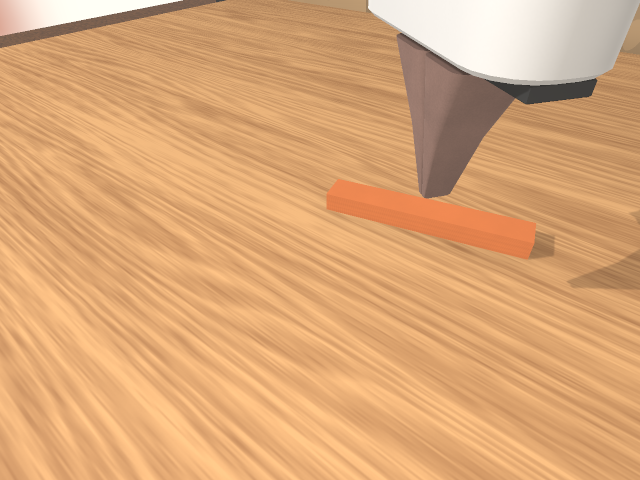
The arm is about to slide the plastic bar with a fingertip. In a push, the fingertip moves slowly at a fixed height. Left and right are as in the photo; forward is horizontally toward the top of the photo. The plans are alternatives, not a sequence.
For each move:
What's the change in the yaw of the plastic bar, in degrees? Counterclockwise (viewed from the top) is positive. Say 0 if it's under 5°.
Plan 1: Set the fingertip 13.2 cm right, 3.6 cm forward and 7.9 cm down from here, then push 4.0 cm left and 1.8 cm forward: 0
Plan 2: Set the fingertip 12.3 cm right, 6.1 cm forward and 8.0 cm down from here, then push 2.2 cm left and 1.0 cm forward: 0
